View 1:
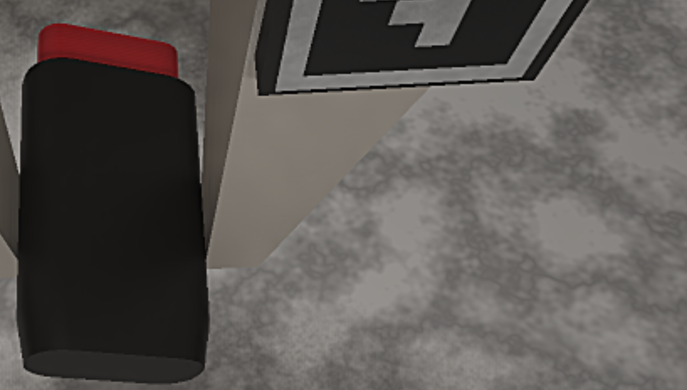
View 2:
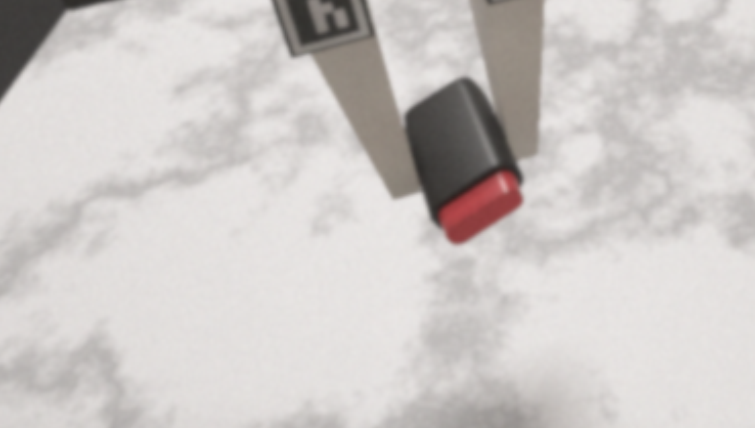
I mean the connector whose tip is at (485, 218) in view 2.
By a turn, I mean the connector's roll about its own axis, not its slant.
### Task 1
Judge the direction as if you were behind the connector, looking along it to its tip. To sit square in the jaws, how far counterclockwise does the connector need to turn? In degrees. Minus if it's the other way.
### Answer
+20
